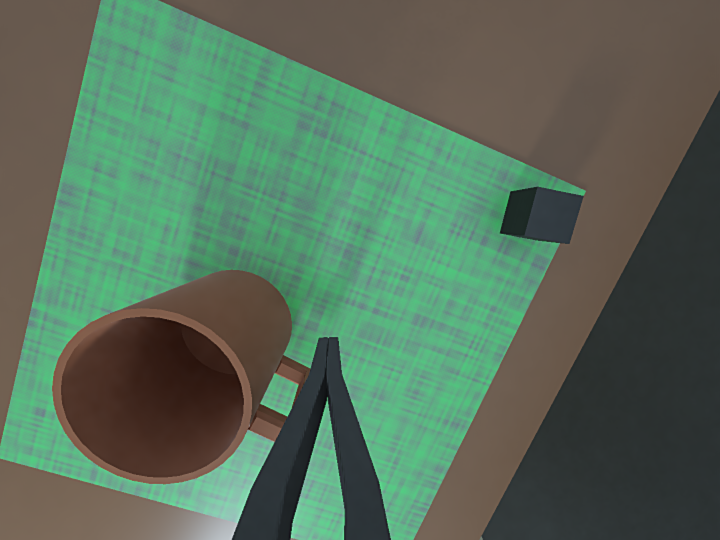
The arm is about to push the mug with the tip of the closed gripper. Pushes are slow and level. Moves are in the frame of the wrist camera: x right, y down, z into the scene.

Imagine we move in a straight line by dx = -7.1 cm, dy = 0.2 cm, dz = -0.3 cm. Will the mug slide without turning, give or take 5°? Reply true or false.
false

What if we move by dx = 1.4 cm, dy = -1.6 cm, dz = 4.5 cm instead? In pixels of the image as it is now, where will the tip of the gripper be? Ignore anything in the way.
(358, 305)

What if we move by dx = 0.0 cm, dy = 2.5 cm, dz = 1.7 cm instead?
(332, 388)

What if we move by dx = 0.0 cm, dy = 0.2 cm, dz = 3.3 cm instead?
(335, 338)

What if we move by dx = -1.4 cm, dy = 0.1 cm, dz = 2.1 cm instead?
(308, 340)
